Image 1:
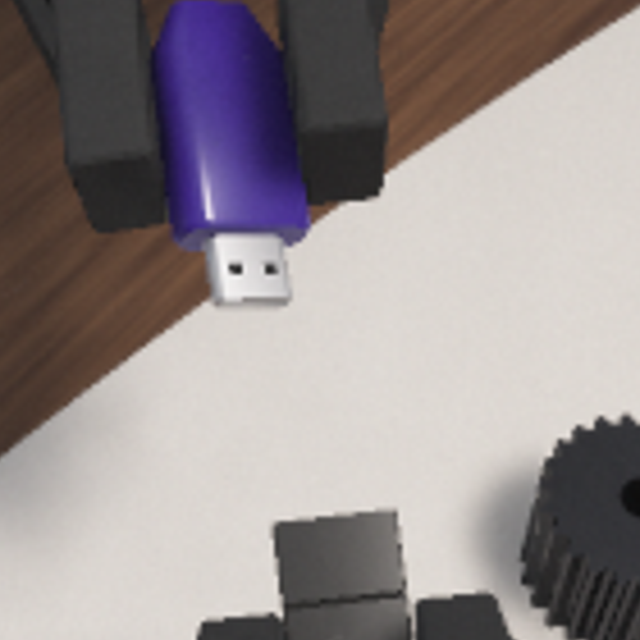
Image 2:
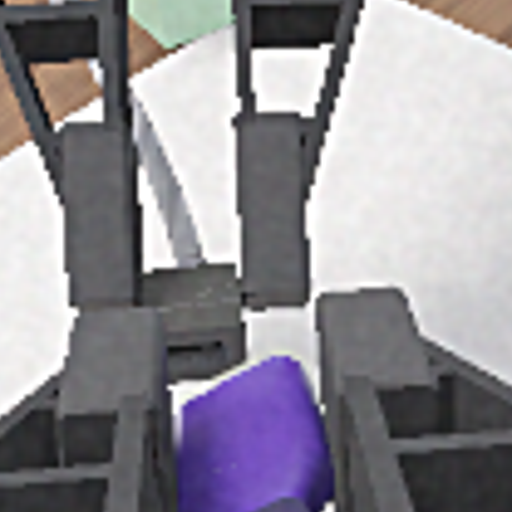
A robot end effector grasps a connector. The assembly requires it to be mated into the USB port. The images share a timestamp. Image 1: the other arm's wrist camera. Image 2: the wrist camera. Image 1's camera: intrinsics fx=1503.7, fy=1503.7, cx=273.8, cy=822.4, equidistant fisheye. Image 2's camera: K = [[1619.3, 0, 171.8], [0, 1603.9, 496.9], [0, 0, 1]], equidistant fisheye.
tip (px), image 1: [253, 304]
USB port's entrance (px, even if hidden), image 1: [333, 520]
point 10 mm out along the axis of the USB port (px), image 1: [320, 423]
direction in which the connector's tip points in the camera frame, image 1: [0.14, 0.99, 0.04]
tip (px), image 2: [240, 378]
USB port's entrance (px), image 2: [193, 356]
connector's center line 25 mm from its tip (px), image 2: [255, 487]
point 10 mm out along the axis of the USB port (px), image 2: [193, 390]
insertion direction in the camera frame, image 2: [0.01, -0.45, 0.89]
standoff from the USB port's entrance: 21.4 mm
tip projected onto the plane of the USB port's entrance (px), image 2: [234, 305]
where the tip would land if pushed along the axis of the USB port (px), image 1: [280, 517]
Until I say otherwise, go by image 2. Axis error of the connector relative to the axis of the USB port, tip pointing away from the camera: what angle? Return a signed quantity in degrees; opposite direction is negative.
0
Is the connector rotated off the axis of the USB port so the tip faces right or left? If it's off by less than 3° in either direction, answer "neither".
neither
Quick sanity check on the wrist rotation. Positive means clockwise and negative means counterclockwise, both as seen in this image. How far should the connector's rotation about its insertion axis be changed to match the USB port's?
23°
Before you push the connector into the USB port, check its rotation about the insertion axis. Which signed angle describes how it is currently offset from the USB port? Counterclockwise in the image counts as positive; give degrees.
+23°
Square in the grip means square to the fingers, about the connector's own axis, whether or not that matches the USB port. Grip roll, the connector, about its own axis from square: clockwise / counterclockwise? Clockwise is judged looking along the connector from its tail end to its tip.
counterclockwise
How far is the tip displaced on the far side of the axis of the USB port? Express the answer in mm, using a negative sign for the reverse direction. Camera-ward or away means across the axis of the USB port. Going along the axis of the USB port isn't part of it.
-5.9
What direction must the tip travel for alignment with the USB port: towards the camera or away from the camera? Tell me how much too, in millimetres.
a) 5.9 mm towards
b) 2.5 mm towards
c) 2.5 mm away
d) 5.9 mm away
d
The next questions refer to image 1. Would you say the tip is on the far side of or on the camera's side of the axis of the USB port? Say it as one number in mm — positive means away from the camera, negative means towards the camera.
-5.7
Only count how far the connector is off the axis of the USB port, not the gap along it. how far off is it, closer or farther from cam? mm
closer, 5.7 mm
